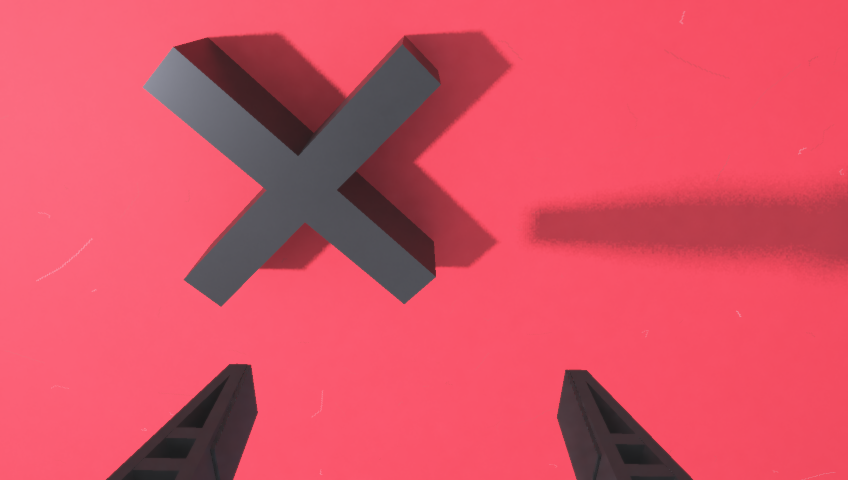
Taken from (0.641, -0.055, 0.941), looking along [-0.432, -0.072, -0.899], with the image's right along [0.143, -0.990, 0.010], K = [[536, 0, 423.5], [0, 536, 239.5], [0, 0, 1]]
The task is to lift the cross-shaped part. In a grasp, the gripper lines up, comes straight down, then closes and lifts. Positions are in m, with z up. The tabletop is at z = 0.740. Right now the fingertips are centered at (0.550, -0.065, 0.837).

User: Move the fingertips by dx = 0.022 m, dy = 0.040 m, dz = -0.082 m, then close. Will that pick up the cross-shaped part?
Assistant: Yes.
